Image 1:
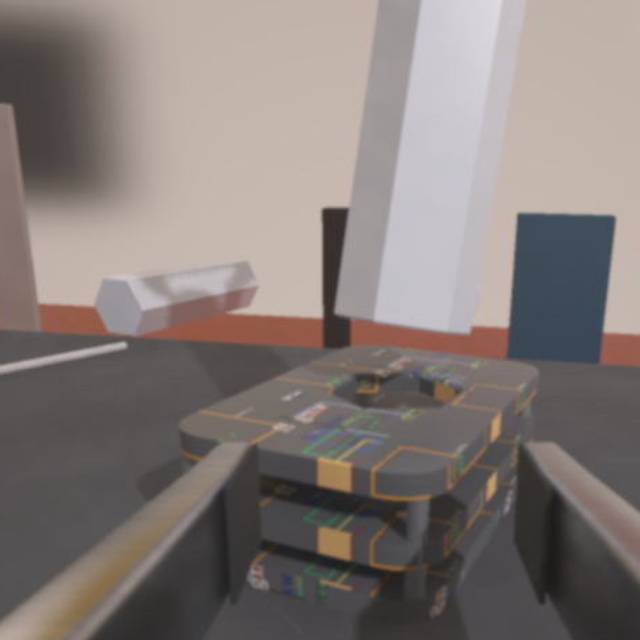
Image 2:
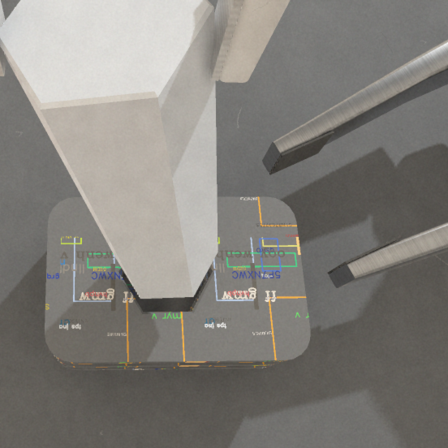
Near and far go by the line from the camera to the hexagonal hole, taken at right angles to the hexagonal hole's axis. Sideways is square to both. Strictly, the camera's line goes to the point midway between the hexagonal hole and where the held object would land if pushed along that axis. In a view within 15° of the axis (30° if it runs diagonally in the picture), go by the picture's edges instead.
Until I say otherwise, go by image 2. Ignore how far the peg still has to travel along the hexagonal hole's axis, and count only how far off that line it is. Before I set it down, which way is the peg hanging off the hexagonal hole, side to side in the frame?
Left
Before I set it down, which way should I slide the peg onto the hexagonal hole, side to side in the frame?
Right
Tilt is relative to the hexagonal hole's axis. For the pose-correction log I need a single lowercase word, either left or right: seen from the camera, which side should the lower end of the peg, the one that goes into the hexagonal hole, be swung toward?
left
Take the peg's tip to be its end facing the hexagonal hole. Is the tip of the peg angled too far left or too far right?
Too far right
